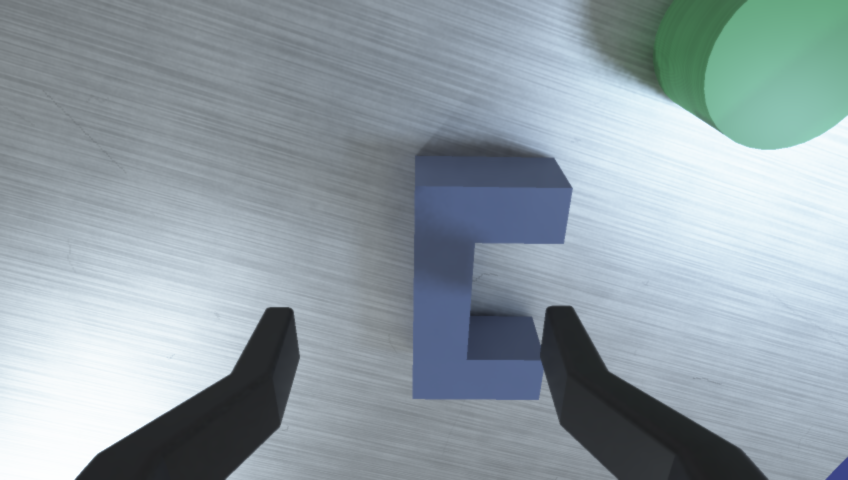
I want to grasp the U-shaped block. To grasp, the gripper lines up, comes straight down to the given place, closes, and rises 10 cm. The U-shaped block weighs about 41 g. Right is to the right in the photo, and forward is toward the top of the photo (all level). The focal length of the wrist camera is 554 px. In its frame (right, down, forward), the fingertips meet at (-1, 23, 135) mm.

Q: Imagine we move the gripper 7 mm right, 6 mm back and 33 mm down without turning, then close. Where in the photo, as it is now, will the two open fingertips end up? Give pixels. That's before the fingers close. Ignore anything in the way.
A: (343, 282) and (542, 281)

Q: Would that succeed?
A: Yes.

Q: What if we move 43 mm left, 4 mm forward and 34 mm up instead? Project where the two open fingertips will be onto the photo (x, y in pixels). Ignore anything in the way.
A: (26, 434) and (350, 431)

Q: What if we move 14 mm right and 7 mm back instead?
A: (357, 356) and (596, 355)
